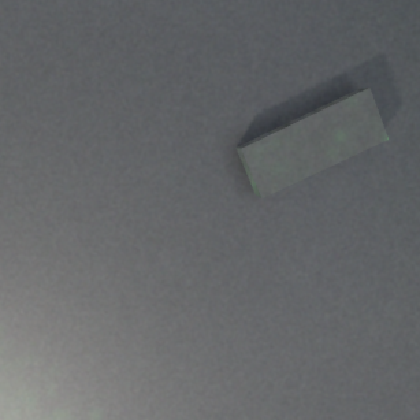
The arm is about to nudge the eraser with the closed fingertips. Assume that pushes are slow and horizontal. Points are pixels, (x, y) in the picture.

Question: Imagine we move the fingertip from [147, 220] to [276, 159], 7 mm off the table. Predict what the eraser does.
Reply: It slides along with almost no turn.
